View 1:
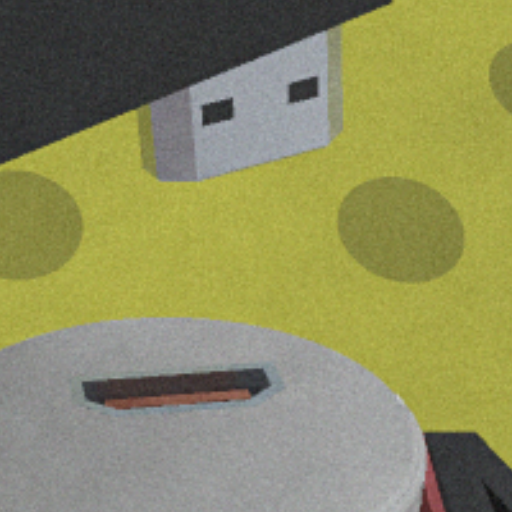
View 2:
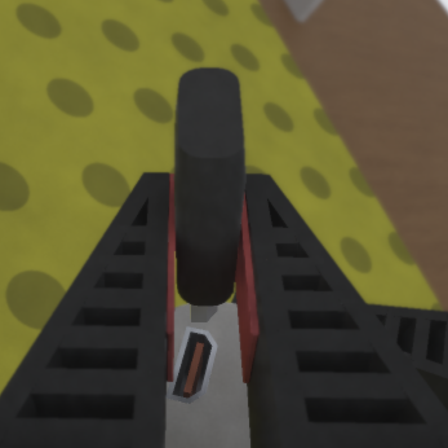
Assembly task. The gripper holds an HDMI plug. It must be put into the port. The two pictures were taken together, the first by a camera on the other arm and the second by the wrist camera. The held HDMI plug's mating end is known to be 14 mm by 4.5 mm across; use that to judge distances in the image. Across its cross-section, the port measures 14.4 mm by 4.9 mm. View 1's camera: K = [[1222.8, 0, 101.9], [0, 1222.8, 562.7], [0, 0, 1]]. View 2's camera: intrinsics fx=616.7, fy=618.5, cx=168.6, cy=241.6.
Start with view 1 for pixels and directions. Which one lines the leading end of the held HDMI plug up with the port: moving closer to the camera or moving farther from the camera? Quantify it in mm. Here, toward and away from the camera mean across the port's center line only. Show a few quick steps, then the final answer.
View 1: tip at (249, 156), port at (178, 389)
View 2: tip at (203, 287), port at (194, 364)
Let g be the gap along the axis, d the offset away from view 1's camera, and s the offset to the right in view 1
s ≈ 4.6 mm
In view 1 it looks 15.9 mm out along the axis: 0.88 g + 0.47 d - 0.01 s = 15.9
In view 2 it looks 0.8 mm across the axis (right is positive): -0.93 d + 0.37 s = 0.8
Solving: g = 17.6 mm, d = 1.0 mm
Answer: 1.0 mm closer
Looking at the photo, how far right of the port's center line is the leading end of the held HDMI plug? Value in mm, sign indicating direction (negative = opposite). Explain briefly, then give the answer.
Tip at (249, 156), port at (178, 389)
Gap along the axis ≈ 17.6 mm
Pushed straight in, it lands at (237, 385)
Its miss has a component of 59.5 px right
Scale that way ≈ 13.03 px/mm
Offset = 59.5 / 13.03 = 4.6 mm
Answer: 4.6
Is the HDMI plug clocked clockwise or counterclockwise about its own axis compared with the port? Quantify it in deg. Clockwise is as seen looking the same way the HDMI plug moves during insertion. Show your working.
Across its tip, its midline runs from (155, 181) to (339, 132)
Matched to the port, that would run from (148, 173) to (349, 139)
So it's rolled about 14° counterclockwise
Answer: 14 deg counterclockwise
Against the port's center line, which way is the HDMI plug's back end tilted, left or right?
left
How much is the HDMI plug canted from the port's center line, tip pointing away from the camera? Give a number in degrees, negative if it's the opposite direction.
1
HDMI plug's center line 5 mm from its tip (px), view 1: (244, 81)
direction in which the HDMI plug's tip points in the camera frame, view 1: [0.13, 0.79, 0.60]
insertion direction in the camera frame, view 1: [0.02, 0.81, 0.59]
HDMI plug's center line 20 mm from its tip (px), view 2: (206, 214)
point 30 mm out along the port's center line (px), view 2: (200, 260)
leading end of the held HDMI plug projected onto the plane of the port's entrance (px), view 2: (199, 344)
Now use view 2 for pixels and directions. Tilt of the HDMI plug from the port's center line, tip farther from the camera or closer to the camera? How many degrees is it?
6 deg farther
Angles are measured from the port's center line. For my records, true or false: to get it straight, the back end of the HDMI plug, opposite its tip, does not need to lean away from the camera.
False
